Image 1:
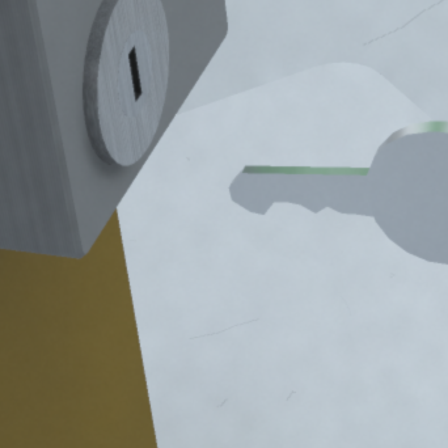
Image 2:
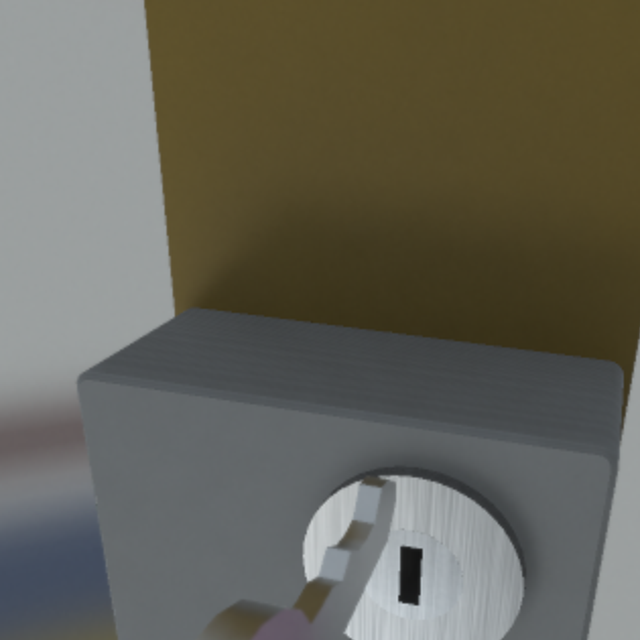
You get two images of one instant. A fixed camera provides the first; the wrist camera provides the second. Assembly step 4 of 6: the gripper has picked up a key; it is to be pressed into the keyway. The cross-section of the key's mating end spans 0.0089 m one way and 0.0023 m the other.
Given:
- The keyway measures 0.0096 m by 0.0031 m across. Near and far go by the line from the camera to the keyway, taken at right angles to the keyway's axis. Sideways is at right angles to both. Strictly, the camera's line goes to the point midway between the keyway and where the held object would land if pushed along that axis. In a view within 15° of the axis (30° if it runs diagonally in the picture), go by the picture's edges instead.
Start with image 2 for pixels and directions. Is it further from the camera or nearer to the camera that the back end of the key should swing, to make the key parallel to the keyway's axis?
nearer
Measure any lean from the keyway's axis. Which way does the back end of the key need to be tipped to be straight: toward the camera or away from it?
The back end needs to be tipped toward the camera.
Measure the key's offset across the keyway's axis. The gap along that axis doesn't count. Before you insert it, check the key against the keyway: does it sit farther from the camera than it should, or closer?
Closer
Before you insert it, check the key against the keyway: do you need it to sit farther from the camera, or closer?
Farther
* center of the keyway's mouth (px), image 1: [134, 74]
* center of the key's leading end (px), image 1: [232, 190]
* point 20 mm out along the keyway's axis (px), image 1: [246, 86]
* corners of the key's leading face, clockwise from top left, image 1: [232, 180], [235, 192], [231, 200], [228, 187]
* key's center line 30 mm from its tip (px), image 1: [396, 193]
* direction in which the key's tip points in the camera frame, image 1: [-0.97, -0.02, 0.24]
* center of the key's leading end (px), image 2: [385, 490]
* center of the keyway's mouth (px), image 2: [410, 575]
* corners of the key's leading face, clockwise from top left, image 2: [375, 478], [396, 482], [395, 502], [375, 498]
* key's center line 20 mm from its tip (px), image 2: [320, 616]
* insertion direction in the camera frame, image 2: [0.22, -0.45, 0.87]
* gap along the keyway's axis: 1.5 cm
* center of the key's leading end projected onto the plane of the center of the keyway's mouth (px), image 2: [418, 432]
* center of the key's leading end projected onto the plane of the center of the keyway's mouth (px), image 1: [151, 180]
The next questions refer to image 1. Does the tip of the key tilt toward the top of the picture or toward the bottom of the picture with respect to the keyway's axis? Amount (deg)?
down, 5°
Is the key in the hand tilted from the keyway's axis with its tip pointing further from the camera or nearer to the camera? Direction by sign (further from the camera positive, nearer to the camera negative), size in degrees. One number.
3
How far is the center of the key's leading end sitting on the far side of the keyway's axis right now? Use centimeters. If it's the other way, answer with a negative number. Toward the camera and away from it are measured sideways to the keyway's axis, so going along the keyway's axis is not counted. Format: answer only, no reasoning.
1.3
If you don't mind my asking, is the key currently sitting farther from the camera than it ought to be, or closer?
farther
